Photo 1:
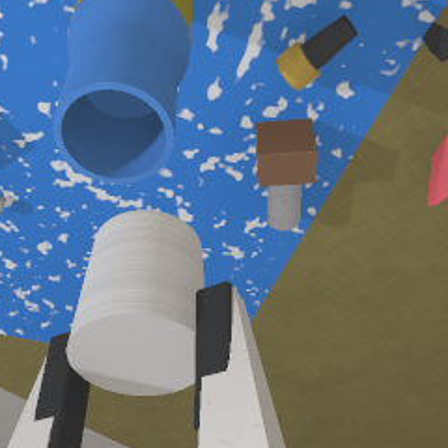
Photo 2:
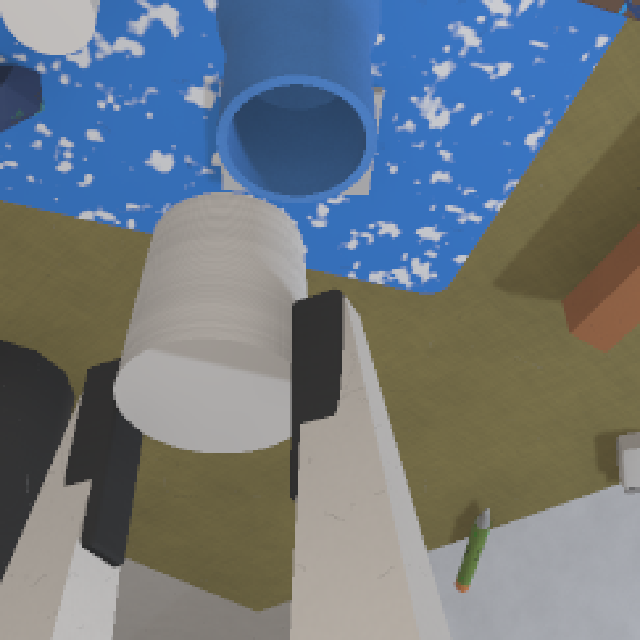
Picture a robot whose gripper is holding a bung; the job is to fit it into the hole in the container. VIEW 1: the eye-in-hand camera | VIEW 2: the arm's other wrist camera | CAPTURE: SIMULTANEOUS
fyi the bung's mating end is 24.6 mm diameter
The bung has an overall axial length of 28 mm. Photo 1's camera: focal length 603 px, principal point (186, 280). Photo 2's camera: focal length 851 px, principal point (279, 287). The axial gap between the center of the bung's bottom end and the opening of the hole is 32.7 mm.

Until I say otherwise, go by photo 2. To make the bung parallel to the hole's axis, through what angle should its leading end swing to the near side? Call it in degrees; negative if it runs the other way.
0

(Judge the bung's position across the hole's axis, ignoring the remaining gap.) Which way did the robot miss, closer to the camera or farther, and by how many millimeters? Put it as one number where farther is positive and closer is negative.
-5.2 mm

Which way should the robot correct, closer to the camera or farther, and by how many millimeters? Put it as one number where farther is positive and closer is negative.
+5.2 mm
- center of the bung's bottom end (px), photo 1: (148, 250)
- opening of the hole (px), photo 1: (113, 137)
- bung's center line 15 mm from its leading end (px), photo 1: (143, 304)
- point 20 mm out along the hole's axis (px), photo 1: (104, 190)
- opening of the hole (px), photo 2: (296, 143)
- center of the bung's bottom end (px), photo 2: (227, 249)
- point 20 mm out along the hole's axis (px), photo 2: (295, 219)
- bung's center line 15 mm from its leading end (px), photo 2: (221, 325)
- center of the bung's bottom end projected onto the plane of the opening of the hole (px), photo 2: (239, 117)
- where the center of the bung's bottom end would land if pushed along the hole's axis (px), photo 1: (156, 156)

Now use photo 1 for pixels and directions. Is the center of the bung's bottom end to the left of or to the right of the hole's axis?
right

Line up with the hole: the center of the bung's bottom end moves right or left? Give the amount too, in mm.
11.0 mm left

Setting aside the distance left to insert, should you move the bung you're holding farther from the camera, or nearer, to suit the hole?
Nearer

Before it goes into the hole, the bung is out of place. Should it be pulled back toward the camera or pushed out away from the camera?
Pulled back
